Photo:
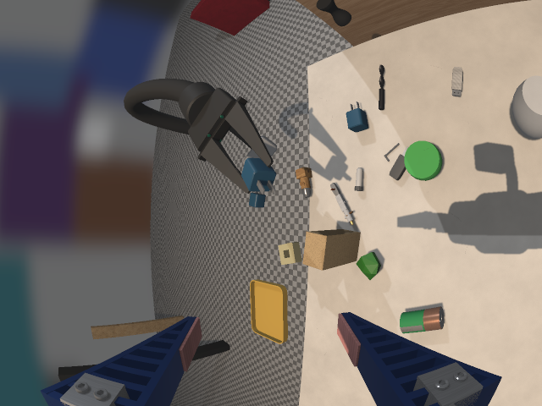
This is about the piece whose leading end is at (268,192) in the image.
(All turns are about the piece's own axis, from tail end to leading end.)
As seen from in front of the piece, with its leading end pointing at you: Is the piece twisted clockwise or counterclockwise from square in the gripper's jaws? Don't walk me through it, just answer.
counterclockwise
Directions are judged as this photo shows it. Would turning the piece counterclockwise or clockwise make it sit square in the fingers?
clockwise
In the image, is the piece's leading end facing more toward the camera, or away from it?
toward
